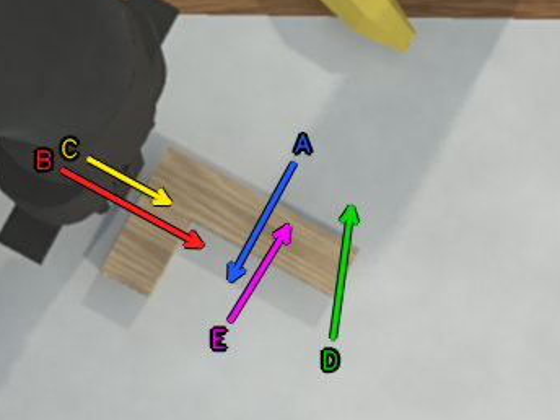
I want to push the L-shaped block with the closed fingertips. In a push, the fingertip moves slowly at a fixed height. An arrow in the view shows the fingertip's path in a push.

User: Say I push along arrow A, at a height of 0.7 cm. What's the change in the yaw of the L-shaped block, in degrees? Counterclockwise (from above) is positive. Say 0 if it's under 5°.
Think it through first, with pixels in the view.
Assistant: The push goes from [293, 164] to [230, 279].
In the view, it goes mostly down.
The center of mass is at [220, 229].
The push's line passes right of the center of mass.
Pushing down, right of the center of mass, turns it clockwise.
Answer: -30
